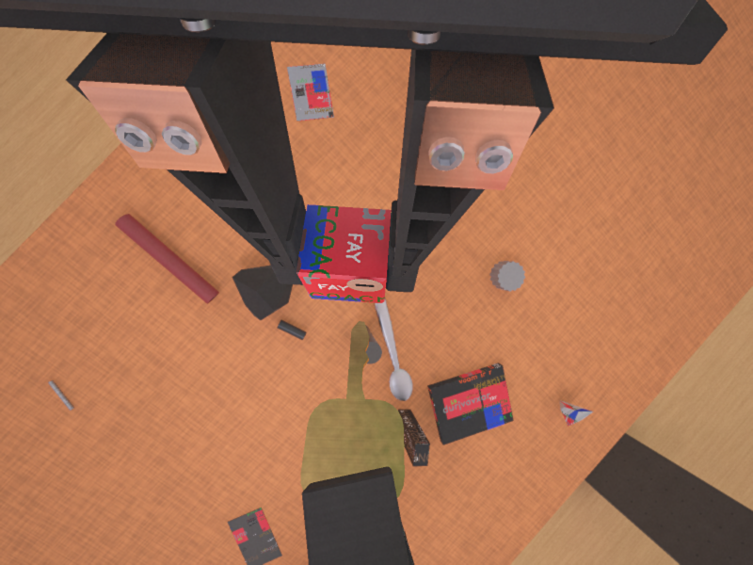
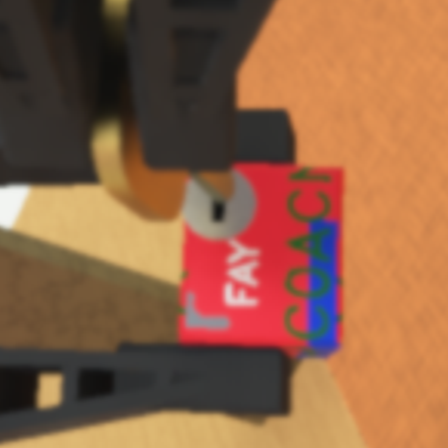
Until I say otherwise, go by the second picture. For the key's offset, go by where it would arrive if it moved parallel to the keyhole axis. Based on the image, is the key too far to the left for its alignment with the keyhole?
No
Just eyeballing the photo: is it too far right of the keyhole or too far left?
It's too far right.
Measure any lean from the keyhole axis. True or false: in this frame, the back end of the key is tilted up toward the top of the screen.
True
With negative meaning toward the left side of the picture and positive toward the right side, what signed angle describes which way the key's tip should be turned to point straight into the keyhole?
-15.9°
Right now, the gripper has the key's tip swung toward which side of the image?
Right
